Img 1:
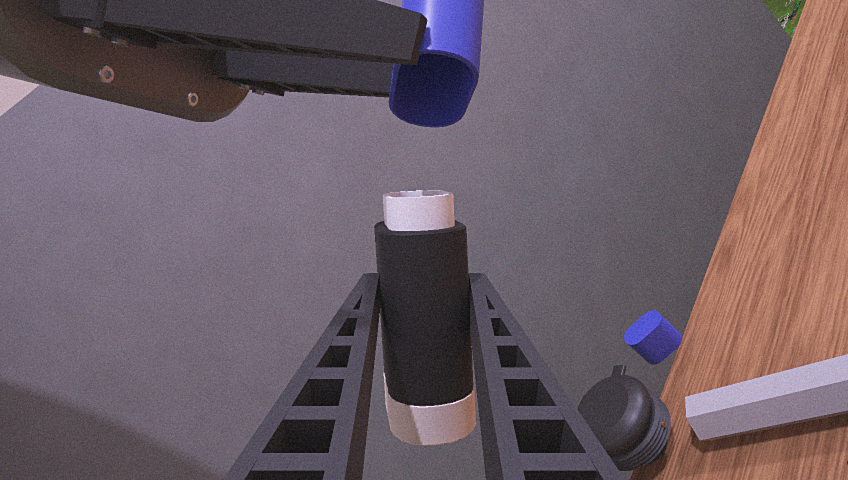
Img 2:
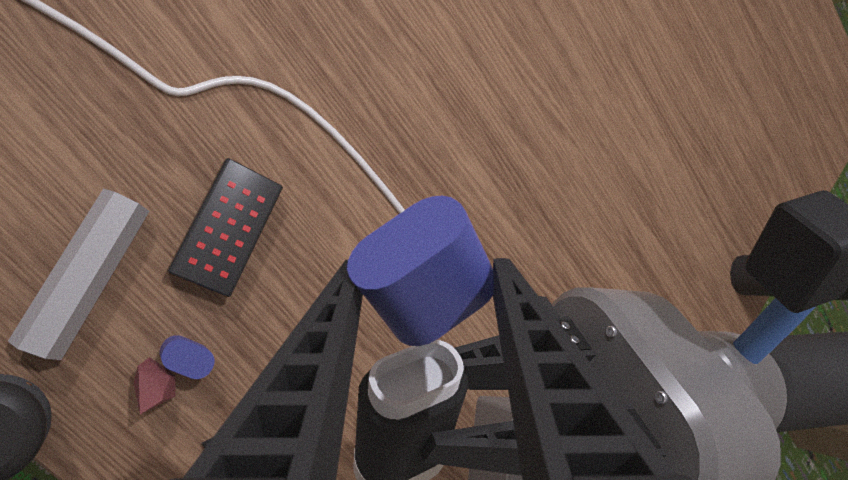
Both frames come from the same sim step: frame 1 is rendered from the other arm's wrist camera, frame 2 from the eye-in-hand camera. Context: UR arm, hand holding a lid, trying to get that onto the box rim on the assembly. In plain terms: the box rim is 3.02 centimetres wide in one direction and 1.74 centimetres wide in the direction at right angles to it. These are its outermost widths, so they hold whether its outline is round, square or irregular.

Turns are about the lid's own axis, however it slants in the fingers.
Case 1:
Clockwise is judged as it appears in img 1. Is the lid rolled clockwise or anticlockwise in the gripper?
Clockwise

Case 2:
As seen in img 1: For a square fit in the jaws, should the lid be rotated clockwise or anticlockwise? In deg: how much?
Anticlockwise, 28°

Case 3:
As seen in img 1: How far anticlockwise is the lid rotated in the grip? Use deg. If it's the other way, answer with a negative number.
-28
